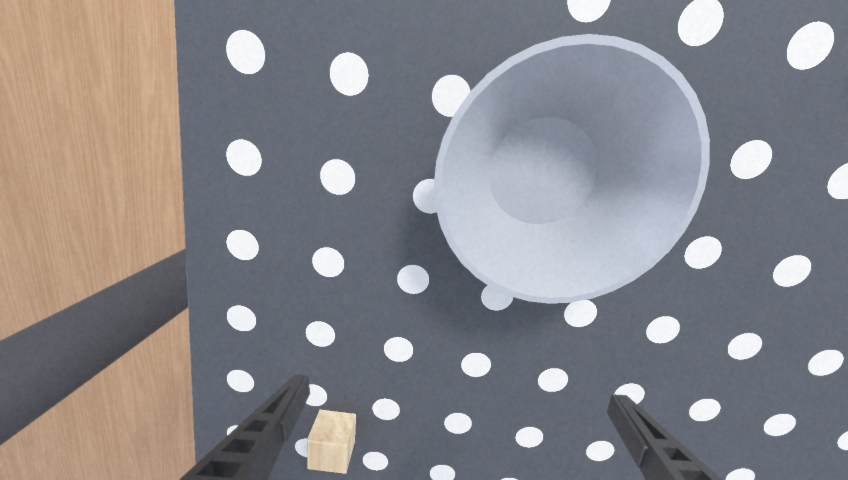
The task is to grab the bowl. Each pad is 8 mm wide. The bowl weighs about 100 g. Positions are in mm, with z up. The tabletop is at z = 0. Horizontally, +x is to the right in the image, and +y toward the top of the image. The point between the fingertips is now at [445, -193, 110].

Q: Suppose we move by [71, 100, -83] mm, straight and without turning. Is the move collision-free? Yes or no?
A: No

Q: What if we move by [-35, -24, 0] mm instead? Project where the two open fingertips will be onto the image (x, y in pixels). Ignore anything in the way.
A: [230, 429] and [504, 448]

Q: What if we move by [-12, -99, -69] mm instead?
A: [347, 426] and [513, 437]

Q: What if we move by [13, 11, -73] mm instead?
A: [377, 273] and [574, 283]

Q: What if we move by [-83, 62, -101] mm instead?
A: [225, 174] and [405, 181]

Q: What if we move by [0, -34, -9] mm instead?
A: [326, 431] and [583, 449]

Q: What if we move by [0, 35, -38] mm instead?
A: [332, 258] and [582, 270]
